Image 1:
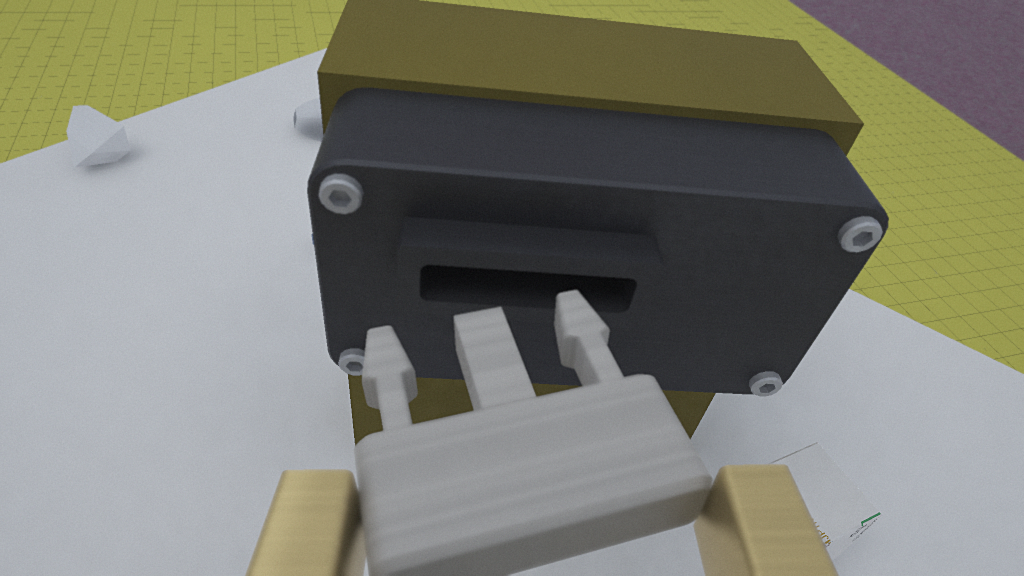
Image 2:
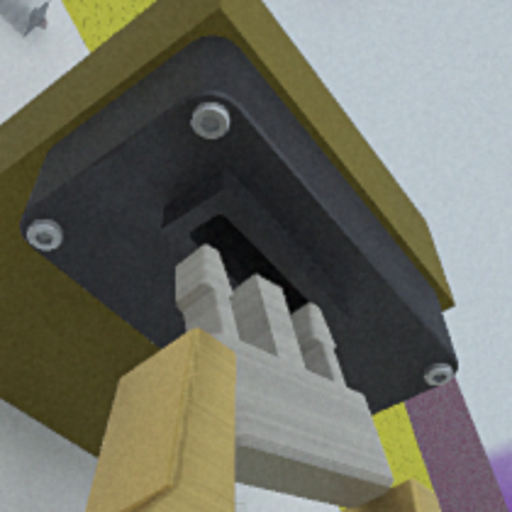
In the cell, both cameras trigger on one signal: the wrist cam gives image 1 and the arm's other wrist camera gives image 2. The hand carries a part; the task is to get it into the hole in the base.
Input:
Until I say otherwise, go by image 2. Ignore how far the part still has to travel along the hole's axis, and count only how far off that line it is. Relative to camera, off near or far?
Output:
Near
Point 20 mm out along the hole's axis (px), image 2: [265, 360]
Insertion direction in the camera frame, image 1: [-0.02, -0.70, 0.72]
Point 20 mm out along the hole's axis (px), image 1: [533, 389]
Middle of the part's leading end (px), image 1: [477, 326]
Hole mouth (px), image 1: [528, 289]
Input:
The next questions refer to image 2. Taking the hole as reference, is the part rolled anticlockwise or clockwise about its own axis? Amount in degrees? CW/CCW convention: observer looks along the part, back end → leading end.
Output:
Anticlockwise, 6°
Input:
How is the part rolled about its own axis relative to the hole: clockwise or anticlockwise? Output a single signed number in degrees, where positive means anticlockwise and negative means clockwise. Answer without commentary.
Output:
6
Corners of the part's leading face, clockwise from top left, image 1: [366, 329], [579, 289], [575, 323], [373, 363]
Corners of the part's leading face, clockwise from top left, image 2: [173, 268], [205, 244], [320, 308], [291, 327]
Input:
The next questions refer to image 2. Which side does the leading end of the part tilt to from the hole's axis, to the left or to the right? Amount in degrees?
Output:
Left, 11°
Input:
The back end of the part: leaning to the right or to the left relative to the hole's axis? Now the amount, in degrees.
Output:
Right, 11°
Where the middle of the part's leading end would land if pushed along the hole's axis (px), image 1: [478, 268]
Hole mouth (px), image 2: [261, 280]
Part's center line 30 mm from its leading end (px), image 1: [541, 514]
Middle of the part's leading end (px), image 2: [252, 290]
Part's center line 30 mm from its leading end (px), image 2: [297, 456]
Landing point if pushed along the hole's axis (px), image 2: [251, 244]
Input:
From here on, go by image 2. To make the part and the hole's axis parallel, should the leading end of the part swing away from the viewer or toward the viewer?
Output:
Away
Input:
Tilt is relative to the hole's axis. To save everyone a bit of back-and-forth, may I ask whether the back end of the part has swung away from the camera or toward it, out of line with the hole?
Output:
Away
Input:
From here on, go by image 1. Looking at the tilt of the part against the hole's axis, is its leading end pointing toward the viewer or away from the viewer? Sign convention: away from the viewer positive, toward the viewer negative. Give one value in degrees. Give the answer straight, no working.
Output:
1
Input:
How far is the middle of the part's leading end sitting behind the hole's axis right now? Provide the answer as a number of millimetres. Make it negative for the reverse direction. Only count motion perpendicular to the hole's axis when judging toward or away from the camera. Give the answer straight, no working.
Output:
-4.8
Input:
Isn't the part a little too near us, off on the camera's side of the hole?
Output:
Yes
